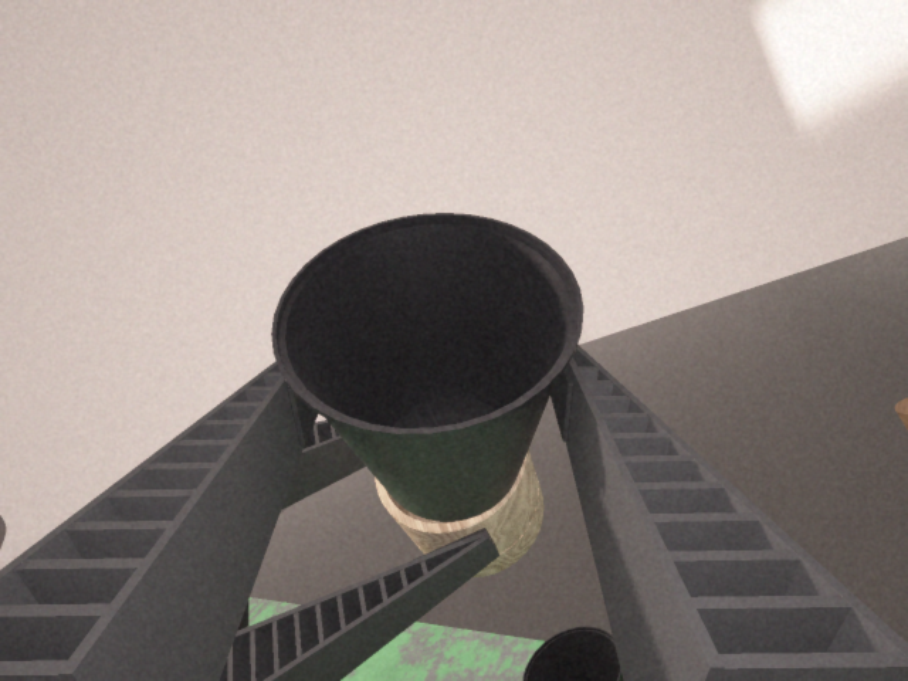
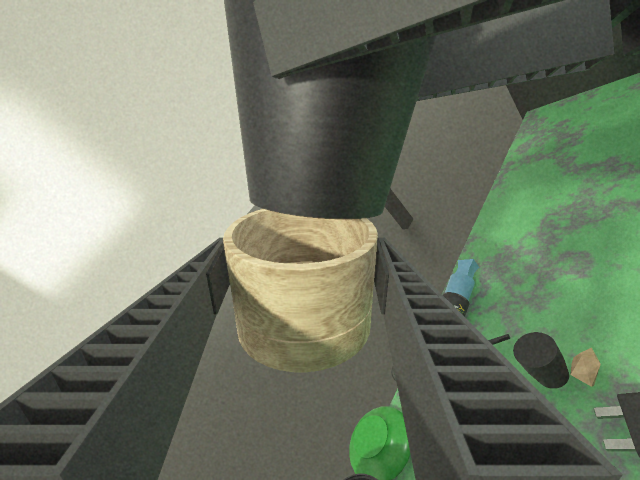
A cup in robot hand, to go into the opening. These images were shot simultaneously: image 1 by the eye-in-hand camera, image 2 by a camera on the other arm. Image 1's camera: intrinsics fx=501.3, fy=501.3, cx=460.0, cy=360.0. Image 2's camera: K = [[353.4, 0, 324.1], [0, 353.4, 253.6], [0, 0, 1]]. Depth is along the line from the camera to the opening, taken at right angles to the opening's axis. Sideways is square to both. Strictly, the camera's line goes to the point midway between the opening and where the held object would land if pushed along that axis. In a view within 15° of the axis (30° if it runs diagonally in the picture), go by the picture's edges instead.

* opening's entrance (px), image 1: [448, 455]
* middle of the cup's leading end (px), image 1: [450, 453]
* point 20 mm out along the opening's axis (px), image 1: [432, 425]
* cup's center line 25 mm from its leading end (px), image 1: [443, 411]
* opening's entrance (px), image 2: [301, 229]
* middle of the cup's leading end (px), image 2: [316, 203]
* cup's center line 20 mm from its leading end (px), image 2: [321, 146]
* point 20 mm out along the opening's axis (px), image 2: [299, 177]
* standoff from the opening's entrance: 9.8 mm
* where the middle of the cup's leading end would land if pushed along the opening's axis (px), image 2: [317, 228]
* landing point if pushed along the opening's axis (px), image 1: [457, 467]

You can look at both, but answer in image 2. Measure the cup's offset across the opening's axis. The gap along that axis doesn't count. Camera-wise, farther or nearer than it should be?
Farther

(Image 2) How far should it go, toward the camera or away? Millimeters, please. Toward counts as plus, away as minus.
+1.4 mm

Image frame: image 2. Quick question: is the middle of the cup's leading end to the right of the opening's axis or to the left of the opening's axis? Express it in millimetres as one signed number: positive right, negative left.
6.0

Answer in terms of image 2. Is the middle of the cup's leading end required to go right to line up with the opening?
no

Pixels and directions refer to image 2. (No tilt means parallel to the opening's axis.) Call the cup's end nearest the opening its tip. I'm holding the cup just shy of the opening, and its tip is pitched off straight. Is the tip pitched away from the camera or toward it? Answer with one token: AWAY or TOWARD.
TOWARD

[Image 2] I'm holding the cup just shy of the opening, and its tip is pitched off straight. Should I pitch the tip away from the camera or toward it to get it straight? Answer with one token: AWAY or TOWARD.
AWAY

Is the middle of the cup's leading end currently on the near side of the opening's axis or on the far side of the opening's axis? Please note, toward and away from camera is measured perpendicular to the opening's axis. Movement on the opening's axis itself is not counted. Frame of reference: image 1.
near side
